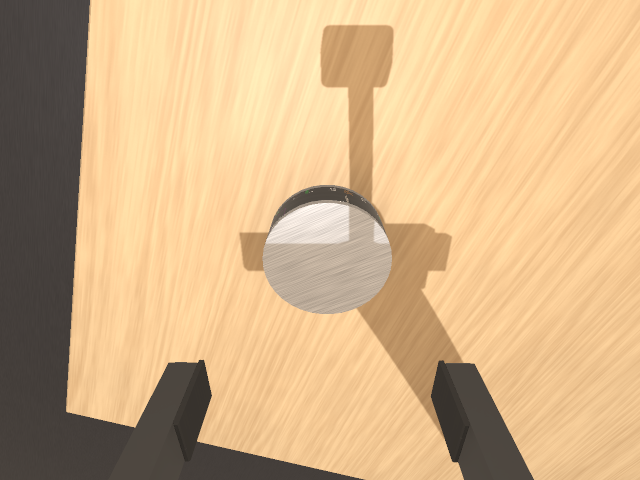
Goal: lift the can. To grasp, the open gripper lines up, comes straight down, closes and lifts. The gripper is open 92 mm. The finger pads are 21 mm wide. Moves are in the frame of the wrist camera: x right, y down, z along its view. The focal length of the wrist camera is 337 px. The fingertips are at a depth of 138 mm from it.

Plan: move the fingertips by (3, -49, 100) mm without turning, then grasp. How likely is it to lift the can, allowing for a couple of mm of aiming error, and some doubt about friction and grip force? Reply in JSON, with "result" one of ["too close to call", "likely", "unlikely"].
{"result": "likely"}
